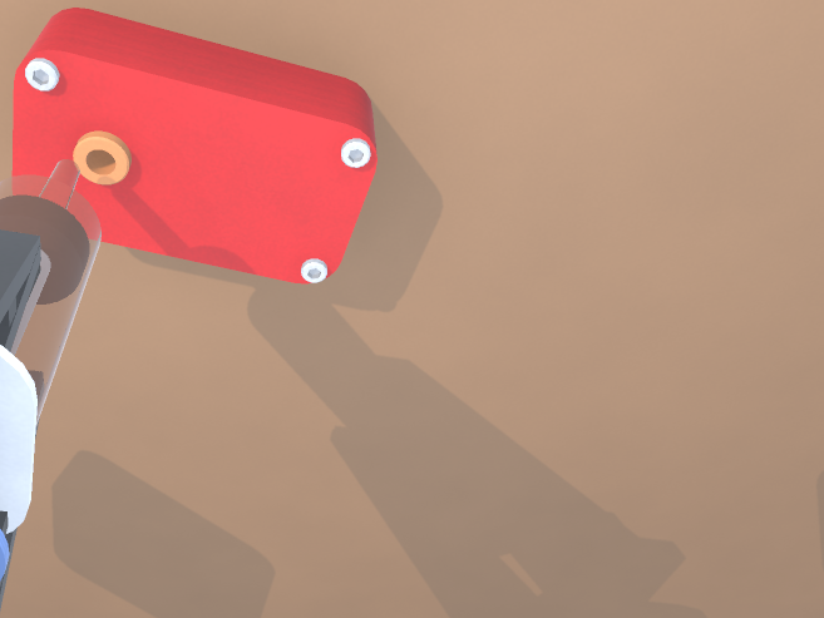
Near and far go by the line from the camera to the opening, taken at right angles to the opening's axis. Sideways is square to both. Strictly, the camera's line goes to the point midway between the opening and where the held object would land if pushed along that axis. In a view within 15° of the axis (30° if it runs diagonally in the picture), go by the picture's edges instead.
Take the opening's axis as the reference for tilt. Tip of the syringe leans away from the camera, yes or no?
Yes
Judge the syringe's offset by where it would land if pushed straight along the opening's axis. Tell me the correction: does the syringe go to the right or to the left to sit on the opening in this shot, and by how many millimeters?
To the right, 5 millimeters
